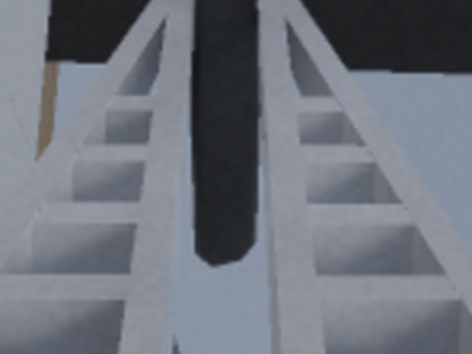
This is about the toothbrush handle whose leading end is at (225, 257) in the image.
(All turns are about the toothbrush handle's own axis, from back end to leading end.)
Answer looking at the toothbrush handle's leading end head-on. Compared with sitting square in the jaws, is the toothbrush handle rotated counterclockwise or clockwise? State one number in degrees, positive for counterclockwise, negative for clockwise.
-14
